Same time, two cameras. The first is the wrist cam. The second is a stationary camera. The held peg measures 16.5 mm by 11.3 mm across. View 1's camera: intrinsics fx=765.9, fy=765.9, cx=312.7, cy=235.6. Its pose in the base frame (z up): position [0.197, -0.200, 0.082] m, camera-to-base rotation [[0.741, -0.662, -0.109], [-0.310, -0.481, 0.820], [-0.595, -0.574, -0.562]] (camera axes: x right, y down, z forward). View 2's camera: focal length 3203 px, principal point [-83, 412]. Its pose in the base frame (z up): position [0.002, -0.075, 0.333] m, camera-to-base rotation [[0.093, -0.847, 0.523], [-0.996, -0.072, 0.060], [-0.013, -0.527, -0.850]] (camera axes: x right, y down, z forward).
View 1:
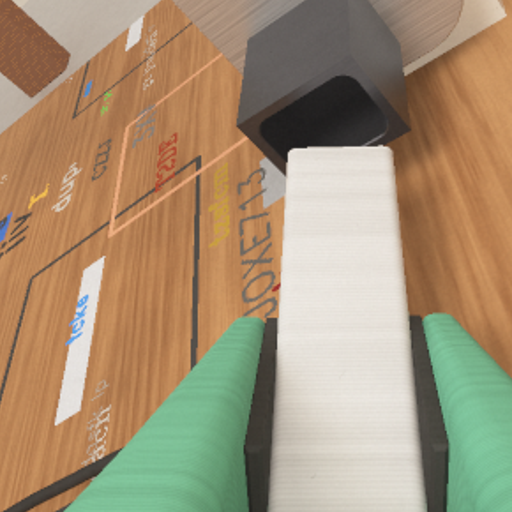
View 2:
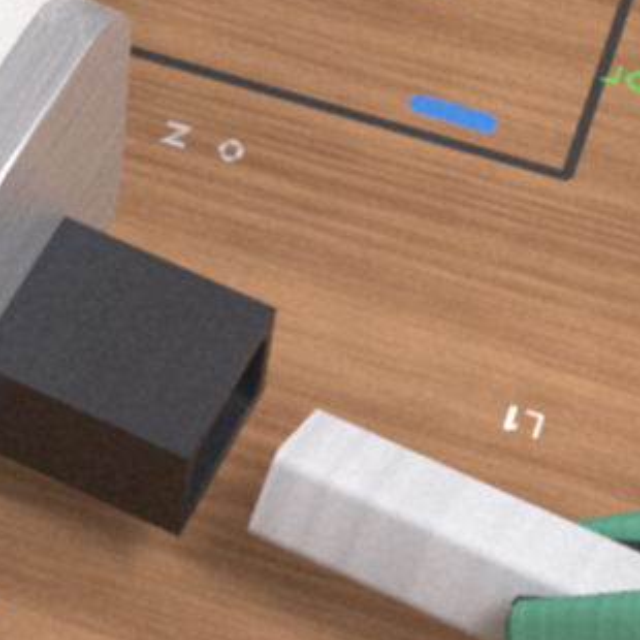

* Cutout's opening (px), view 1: [323, 128]
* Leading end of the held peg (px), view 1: [340, 174]
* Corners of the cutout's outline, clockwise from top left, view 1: [252, 128], [347, 70], [394, 128], [303, 179]
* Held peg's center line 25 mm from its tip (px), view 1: [342, 293]
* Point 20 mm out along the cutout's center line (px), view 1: [323, 211]
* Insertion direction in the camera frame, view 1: [0.01, -0.71, 0.71]
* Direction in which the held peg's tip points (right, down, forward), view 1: [0.01, -0.71, 0.71]
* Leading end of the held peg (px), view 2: [283, 470]
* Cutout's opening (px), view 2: [227, 423]
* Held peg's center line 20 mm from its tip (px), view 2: [442, 542]
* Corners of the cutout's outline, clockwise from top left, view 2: [267, 330], [258, 393], [187, 515], [194, 454]
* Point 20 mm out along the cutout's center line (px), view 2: [387, 495]
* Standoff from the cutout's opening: 7 mm
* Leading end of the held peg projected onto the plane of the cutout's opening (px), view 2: [225, 443]
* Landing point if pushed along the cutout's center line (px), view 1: [339, 146]
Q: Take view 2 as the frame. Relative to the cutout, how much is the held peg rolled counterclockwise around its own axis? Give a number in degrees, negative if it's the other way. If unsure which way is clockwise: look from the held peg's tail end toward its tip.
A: -34
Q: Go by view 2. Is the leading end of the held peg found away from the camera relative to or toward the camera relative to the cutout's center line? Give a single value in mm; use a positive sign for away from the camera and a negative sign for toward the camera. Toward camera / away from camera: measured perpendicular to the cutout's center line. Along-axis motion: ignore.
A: 4
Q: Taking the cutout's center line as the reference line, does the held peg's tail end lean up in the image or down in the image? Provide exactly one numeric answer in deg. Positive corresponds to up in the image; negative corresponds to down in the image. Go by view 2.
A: 0
